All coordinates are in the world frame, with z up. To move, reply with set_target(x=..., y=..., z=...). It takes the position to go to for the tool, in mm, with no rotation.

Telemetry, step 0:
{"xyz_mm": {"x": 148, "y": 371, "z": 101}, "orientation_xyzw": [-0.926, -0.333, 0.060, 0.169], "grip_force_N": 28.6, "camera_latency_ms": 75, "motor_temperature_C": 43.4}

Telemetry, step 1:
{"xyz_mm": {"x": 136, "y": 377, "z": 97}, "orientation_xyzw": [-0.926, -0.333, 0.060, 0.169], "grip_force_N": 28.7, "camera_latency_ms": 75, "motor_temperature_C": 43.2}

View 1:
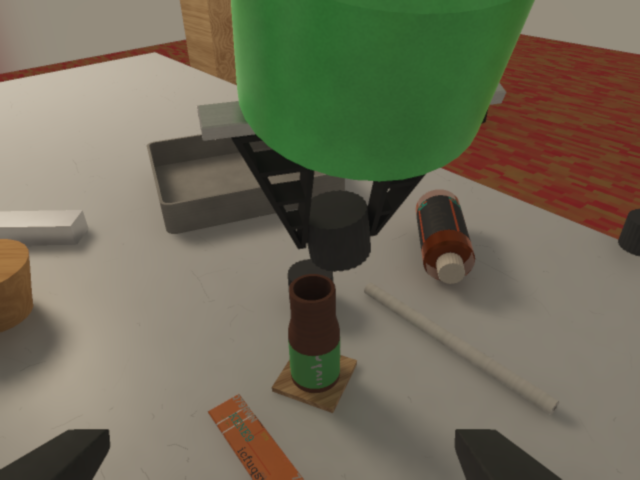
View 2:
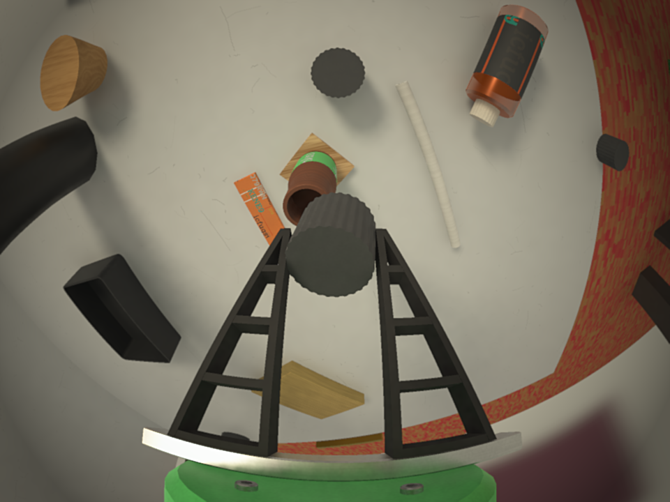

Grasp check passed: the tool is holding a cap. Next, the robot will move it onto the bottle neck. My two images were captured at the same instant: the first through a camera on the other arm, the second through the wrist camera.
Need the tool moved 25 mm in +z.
set_target(x=136, y=377, z=122)
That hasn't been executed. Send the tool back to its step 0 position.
set_target(x=148, y=371, z=101)
